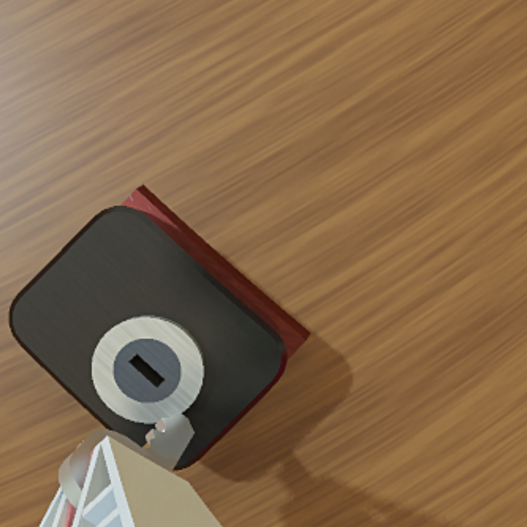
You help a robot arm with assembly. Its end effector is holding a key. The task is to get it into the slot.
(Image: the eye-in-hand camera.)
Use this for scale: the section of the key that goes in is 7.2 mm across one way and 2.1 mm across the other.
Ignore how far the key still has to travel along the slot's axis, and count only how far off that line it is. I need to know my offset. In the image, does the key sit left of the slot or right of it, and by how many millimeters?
Right of it, 6.4 mm
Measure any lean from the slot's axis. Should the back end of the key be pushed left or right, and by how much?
Right, 9°
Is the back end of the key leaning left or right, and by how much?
Left, 9°
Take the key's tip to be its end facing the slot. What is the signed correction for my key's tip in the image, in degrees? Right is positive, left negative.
-9°
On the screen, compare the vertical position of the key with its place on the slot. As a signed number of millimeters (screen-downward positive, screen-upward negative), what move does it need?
-9.5 mm
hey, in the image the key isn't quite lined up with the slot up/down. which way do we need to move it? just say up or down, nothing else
up
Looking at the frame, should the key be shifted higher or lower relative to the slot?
Higher
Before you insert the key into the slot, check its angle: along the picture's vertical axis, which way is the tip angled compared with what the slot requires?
Up
